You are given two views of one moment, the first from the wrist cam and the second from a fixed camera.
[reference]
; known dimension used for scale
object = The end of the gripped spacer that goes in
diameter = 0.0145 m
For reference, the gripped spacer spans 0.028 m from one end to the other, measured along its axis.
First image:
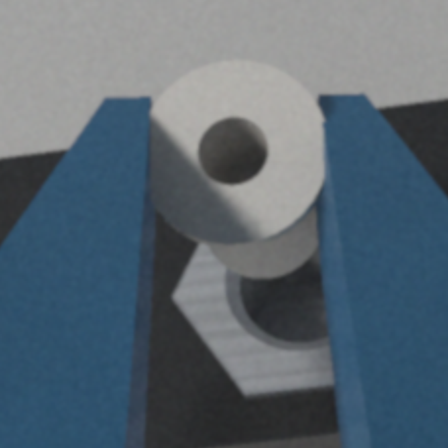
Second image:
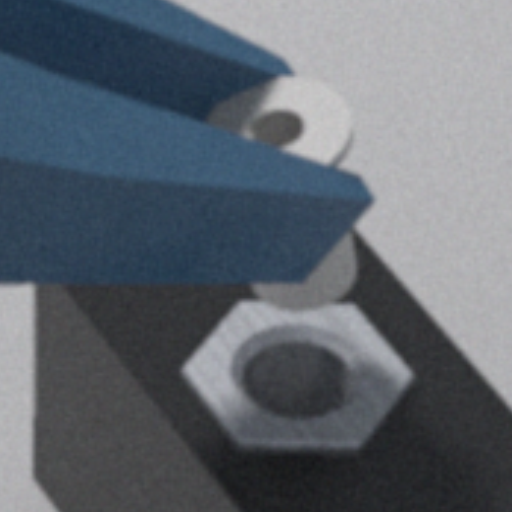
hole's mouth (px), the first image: (300, 279)
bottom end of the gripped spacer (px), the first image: (263, 217)
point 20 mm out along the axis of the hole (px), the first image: (285, 211)
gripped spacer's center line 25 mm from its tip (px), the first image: (236, 158)
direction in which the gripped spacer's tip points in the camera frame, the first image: [0.16, 0.27, 0.95]
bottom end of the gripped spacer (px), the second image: (303, 272)
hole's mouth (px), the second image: (298, 371)
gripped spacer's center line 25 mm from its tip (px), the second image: (280, 143)
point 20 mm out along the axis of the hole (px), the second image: (304, 264)
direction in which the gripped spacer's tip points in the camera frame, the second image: [0.12, 0.70, 0.71]
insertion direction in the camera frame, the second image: [-0.05, 0.75, 0.66]
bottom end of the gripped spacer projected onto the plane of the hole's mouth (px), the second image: (298, 354)
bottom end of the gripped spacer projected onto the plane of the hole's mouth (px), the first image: (275, 269)
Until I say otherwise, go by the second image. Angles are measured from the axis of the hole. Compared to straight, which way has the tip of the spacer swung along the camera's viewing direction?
Away from the camera
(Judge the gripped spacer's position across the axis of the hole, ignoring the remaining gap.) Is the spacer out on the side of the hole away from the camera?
Yes
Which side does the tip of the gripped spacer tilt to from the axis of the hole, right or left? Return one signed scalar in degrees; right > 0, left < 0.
+10
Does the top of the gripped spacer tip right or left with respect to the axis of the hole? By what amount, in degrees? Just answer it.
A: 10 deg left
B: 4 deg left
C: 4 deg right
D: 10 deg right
A
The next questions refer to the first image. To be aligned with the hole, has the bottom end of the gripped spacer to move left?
no
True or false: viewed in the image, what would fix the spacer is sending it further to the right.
True
